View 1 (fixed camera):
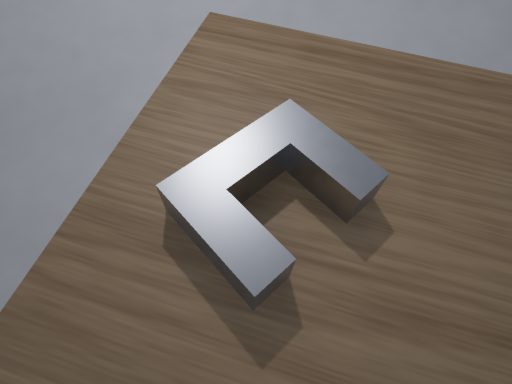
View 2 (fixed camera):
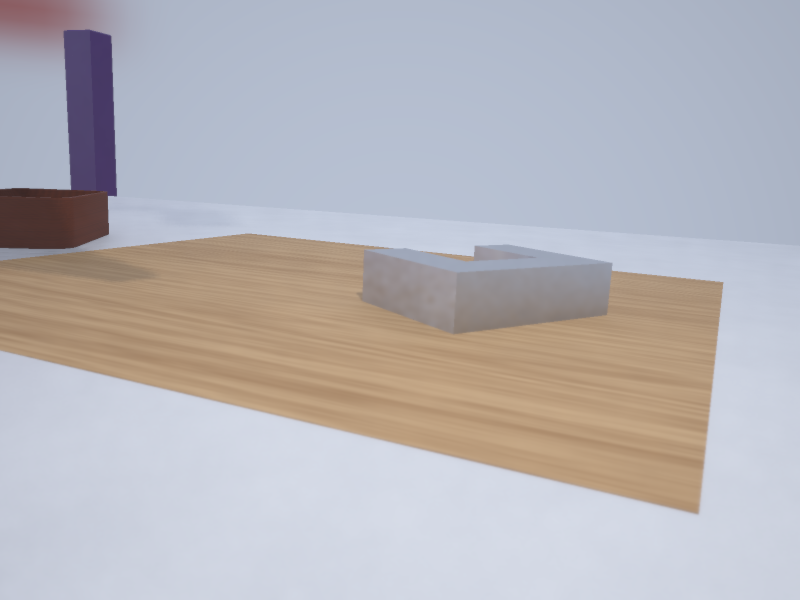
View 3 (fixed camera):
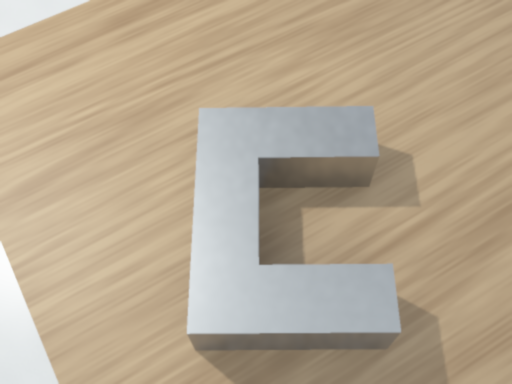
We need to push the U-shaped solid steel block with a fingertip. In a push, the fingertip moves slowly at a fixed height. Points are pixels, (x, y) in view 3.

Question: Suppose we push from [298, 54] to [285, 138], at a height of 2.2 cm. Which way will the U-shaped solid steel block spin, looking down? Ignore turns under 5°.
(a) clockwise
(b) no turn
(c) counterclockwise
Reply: b
